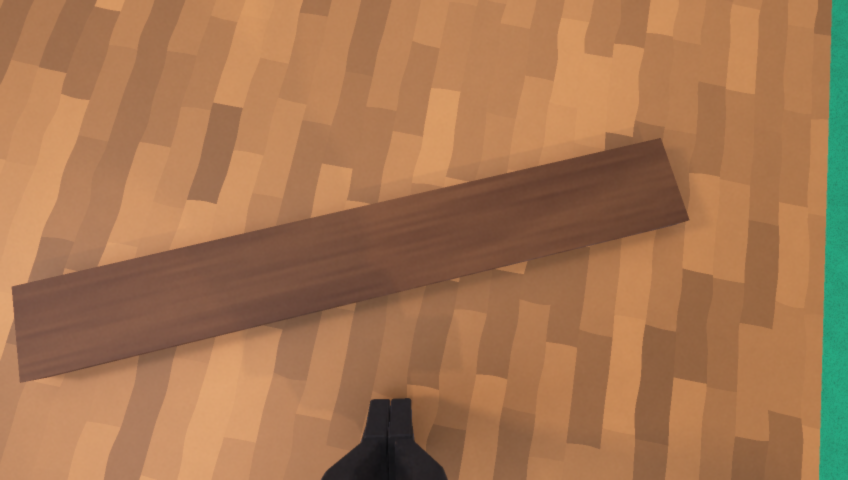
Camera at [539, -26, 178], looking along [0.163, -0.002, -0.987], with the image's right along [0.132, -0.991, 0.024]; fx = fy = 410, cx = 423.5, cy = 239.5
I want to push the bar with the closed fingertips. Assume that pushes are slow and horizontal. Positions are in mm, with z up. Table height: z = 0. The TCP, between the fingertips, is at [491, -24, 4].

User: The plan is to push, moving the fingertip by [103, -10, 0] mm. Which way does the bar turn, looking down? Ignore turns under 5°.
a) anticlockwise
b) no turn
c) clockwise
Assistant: a
